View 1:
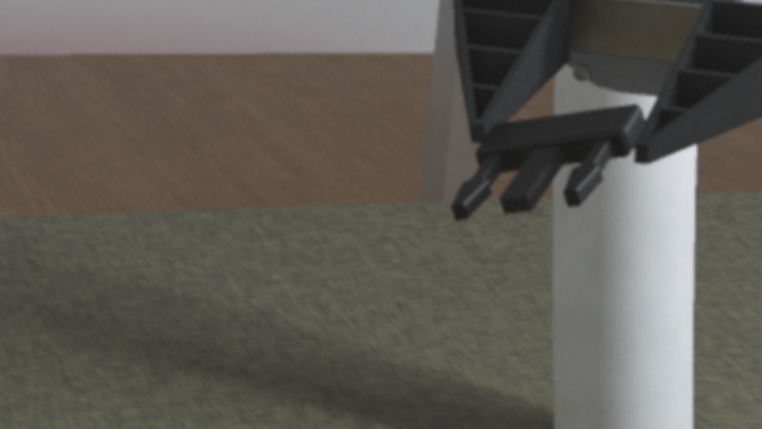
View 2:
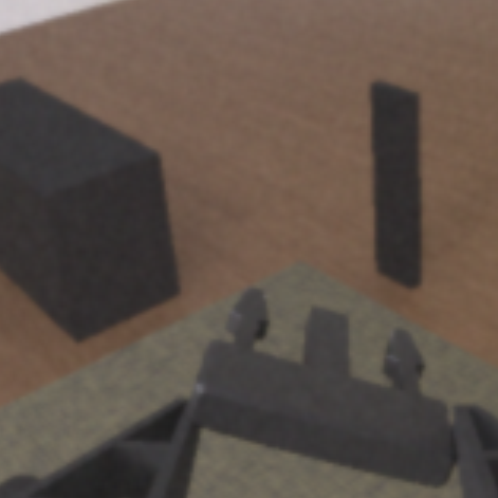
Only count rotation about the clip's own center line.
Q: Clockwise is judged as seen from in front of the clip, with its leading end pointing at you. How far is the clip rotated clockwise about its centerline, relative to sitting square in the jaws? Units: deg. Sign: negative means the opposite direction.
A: -15
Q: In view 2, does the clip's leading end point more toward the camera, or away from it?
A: away
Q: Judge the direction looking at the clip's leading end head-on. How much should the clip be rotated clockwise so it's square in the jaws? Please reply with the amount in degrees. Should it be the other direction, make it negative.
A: 15
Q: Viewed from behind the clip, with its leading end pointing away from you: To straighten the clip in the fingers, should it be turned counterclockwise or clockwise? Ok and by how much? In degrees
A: counterclockwise, 15 deg
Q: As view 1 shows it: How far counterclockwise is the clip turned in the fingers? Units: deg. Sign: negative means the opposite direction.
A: 15
